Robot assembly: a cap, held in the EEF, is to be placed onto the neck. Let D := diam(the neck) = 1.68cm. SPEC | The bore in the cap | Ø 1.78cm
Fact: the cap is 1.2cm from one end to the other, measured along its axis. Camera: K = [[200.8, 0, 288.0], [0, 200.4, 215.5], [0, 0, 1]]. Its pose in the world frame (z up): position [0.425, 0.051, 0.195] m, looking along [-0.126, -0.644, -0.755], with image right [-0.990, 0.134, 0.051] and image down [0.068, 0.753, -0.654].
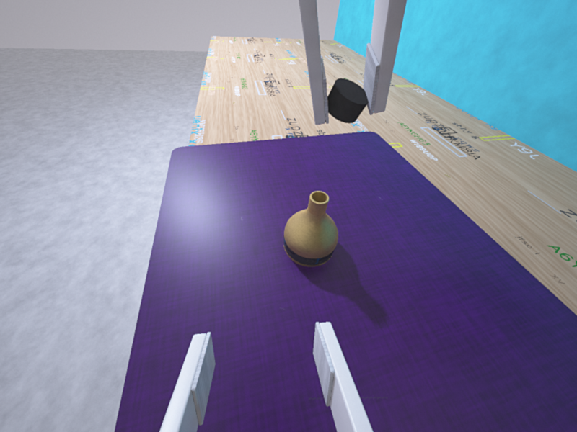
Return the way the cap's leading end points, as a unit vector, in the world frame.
[0.24, -0.23, -0.94]
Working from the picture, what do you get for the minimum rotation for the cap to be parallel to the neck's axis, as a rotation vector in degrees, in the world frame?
[14, 14, 0]
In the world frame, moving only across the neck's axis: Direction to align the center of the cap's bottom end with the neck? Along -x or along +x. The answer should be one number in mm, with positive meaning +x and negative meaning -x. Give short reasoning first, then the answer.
Move right ≈ -0.7 mm, along [-0.92, 0.38, 0.00]
Move farther from the camera ≈ 2.8 mm, along [-0.38, -0.92, 0.00]
x: -0.7 × -0.92 + 2.8 × -0.38 = -0.4 mm
Answer: -0.4
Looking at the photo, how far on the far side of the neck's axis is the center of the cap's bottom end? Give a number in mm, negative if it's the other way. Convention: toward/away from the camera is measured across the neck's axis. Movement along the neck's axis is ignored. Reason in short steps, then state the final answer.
Leading end at (340, 110), neck at (319, 197)
Gap along the axis ≈ 73.1 mm
Pushed straight on, it lands at (319, 199)
Its miss has a component of 2.2 px closer to the camera
Scale that way ≈ 0.78 px/mm
Offset = 2.2 / 0.78 = 2.8 mm
Answer: -2.8
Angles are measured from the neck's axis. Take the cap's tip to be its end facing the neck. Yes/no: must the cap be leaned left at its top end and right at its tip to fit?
yes
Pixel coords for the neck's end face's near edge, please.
(318, 203)
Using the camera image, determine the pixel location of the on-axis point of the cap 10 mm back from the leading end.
(350, 94)
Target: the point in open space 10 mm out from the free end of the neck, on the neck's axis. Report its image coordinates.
(321, 188)
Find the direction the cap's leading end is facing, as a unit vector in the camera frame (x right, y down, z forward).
[-0.31, 0.46, 0.83]
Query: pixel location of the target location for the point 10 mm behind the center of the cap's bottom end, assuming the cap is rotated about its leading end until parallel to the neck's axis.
(345, 91)
